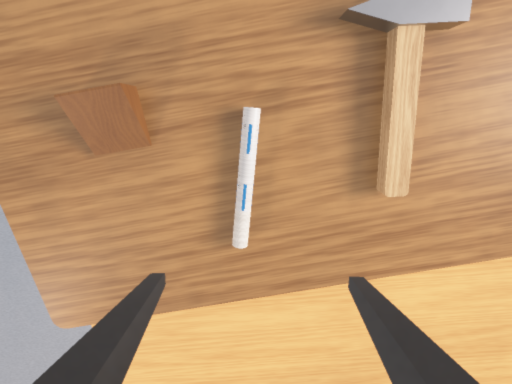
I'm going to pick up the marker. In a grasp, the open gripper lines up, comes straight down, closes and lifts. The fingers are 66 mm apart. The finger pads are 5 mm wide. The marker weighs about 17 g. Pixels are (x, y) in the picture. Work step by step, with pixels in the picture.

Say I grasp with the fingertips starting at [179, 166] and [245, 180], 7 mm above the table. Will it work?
Way in: a finger hits the marker at [245, 184].
Answer: No
